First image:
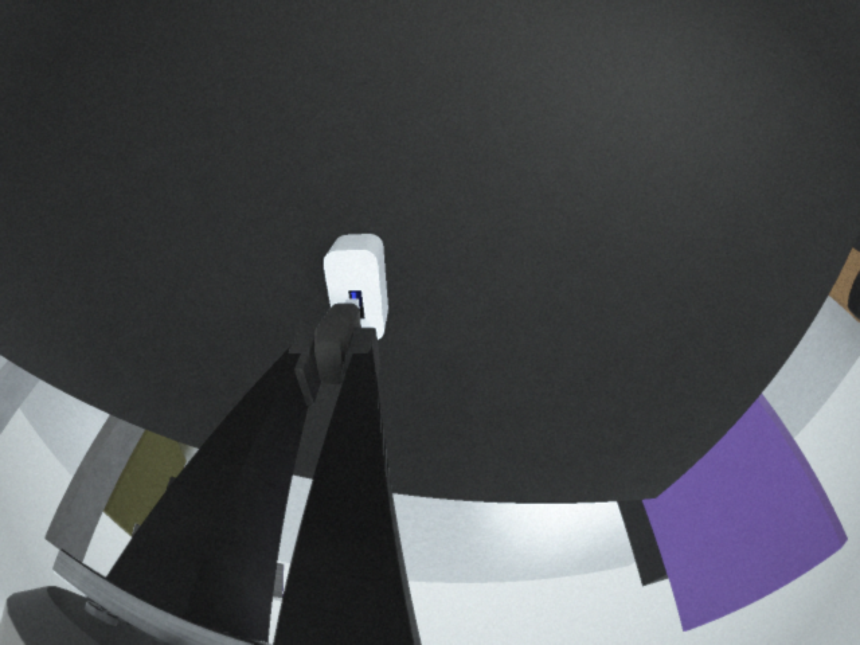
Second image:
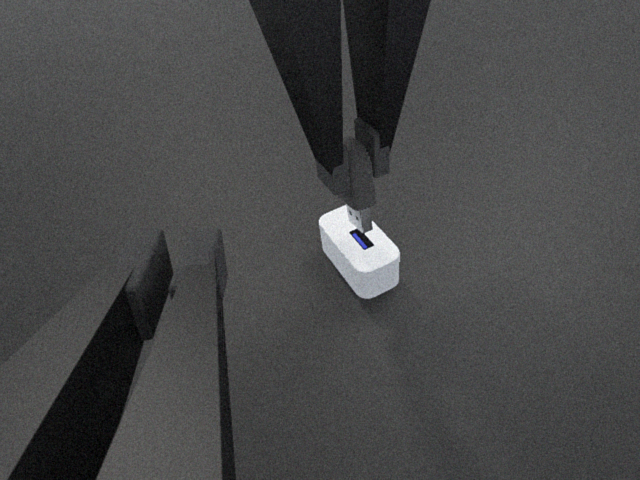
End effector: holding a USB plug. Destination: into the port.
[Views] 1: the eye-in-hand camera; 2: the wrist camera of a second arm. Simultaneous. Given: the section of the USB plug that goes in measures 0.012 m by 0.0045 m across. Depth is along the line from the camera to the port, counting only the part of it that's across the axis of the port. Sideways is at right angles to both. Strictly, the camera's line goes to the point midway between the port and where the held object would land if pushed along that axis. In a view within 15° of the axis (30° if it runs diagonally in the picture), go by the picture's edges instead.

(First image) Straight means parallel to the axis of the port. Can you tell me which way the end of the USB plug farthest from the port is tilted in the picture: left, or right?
Left
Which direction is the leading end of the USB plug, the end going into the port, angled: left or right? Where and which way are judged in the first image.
right
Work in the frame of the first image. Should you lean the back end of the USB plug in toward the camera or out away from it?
away
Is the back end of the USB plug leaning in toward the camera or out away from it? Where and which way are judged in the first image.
toward
